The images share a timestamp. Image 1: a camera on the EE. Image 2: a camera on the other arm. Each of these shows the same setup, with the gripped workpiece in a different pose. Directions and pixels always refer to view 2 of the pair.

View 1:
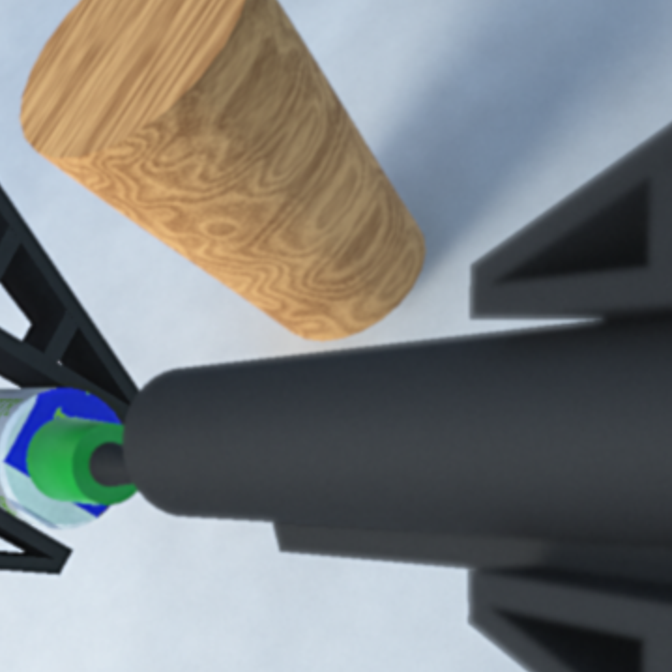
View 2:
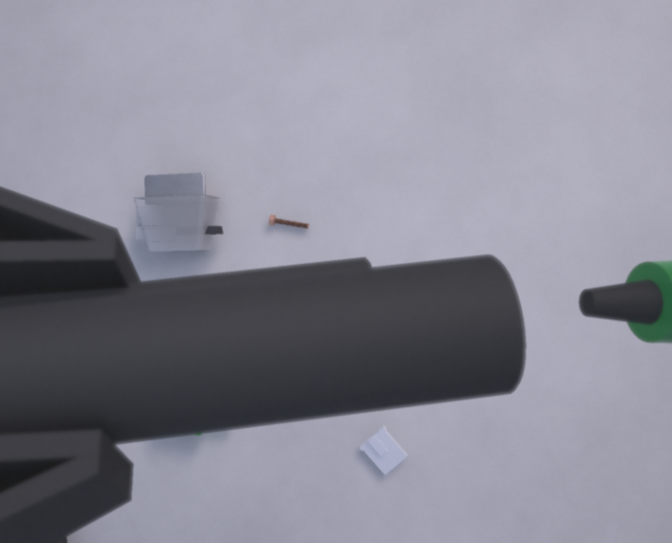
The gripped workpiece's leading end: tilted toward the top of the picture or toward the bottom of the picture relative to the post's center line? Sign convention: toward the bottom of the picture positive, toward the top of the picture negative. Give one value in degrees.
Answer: -5.8
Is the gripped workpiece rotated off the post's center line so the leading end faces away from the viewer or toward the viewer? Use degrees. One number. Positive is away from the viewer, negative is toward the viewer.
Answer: -5.2
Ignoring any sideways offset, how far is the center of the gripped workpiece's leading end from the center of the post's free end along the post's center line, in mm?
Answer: 11.3 mm

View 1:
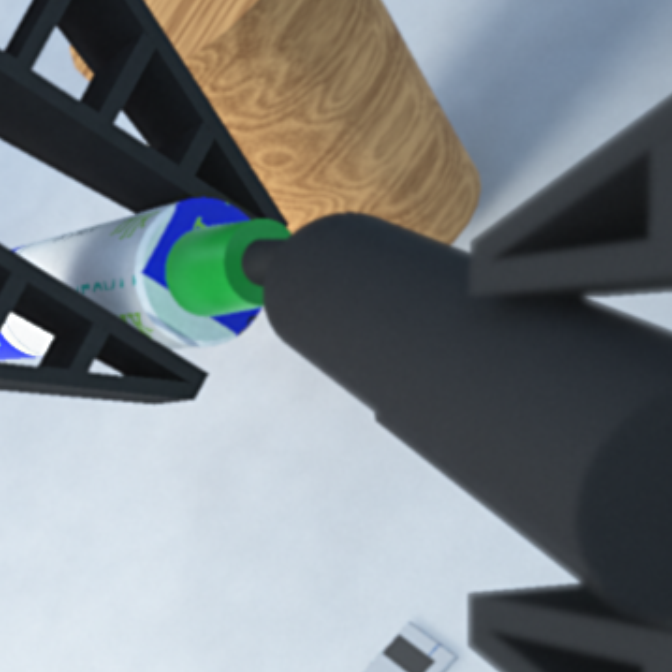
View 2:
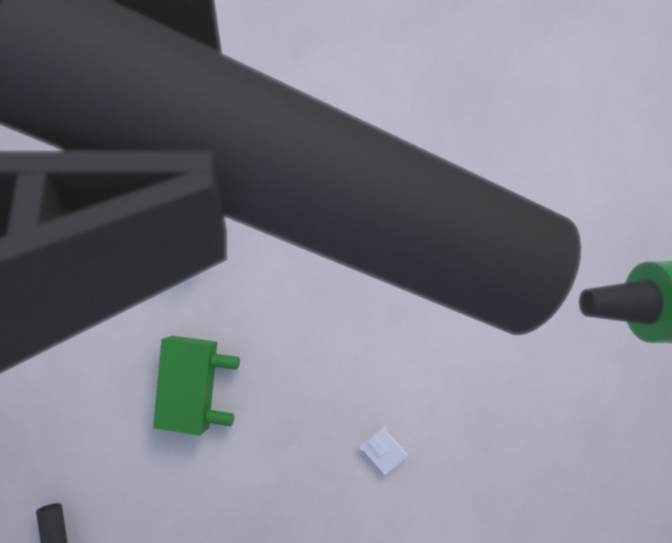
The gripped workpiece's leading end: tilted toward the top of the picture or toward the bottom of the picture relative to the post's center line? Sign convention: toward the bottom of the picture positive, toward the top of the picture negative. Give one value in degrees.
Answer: 21.2
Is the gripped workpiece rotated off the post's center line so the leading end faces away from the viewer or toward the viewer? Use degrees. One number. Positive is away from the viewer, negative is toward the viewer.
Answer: 6.6
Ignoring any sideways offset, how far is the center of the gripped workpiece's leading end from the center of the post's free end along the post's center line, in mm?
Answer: 4.7 mm

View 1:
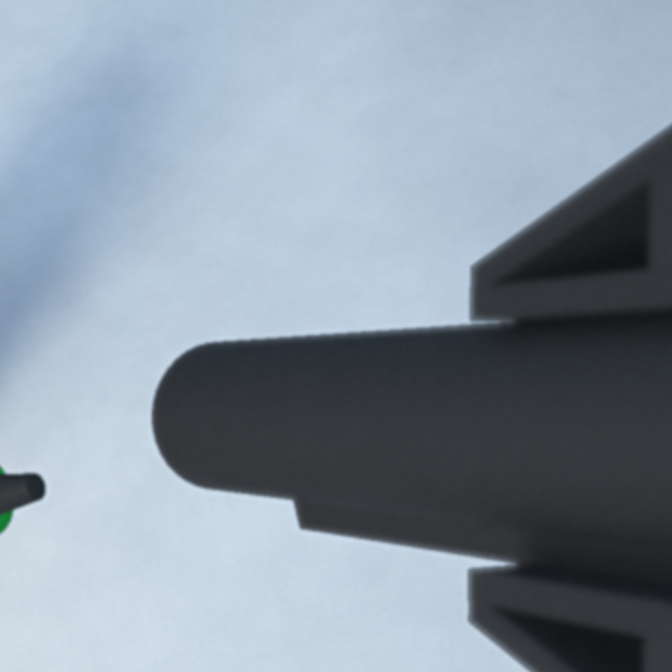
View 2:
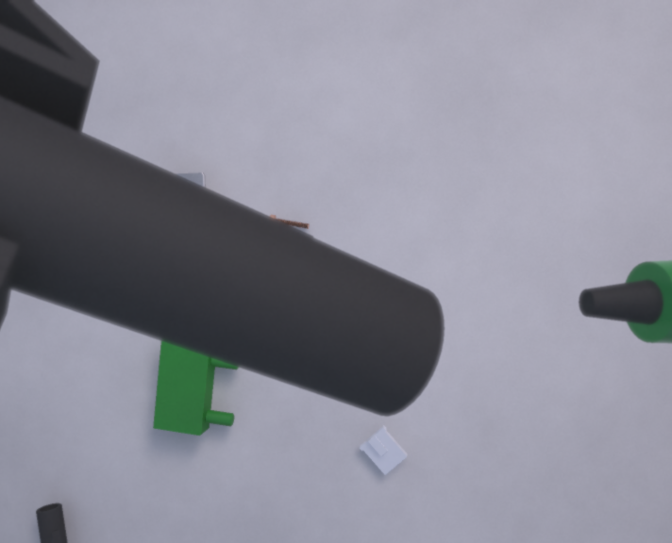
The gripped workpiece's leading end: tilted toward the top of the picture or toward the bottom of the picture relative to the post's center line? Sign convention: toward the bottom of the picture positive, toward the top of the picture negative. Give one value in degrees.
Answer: 20.0
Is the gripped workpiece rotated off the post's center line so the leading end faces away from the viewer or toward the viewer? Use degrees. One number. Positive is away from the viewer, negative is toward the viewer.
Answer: 17.0
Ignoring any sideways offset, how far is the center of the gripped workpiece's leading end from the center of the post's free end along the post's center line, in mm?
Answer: 19.8 mm

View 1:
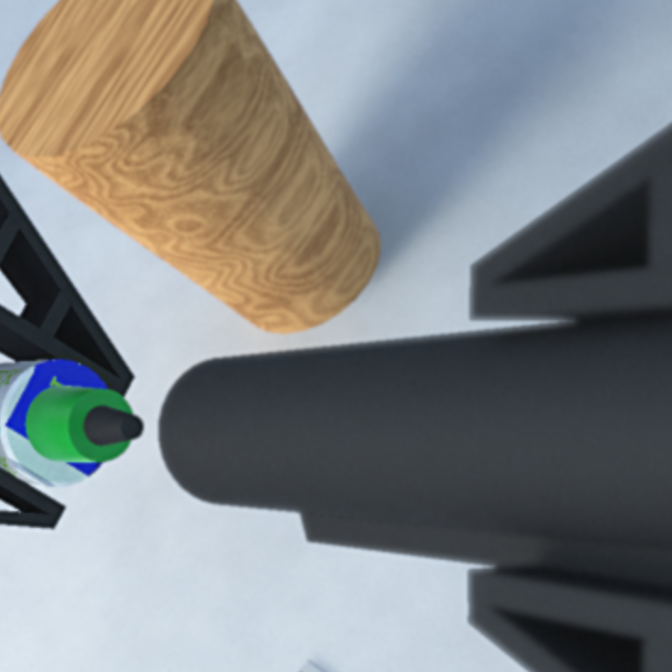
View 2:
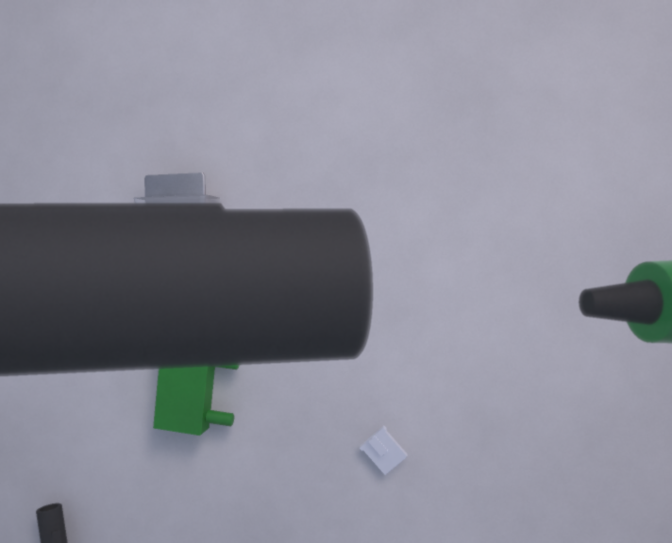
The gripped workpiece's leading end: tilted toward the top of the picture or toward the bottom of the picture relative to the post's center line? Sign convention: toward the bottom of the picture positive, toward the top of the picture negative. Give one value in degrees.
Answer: -1.1
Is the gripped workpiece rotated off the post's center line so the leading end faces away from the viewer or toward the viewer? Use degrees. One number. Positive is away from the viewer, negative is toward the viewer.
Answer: 1.7
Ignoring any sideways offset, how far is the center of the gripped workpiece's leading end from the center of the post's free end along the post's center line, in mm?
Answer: 26.2 mm

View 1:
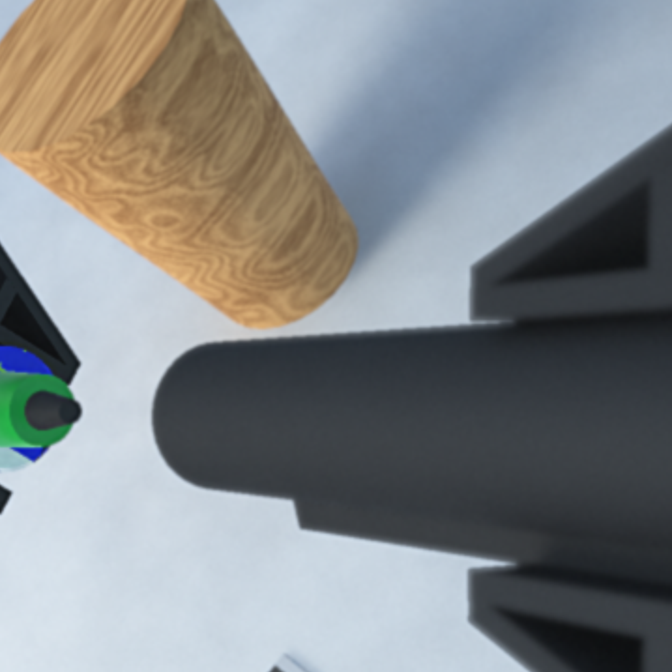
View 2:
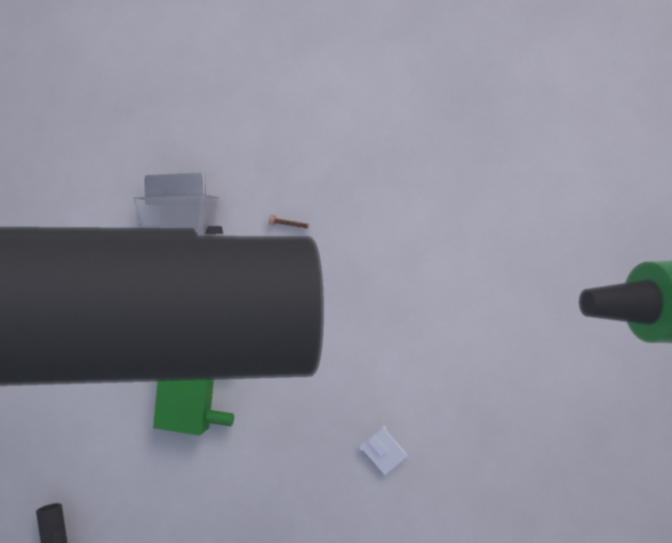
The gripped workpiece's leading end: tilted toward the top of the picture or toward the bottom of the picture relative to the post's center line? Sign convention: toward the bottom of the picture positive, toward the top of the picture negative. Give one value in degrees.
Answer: 0.0
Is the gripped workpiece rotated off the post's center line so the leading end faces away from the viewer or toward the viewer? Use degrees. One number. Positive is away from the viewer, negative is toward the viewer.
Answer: 0.0
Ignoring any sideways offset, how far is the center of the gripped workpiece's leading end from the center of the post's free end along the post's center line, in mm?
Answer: 29.2 mm
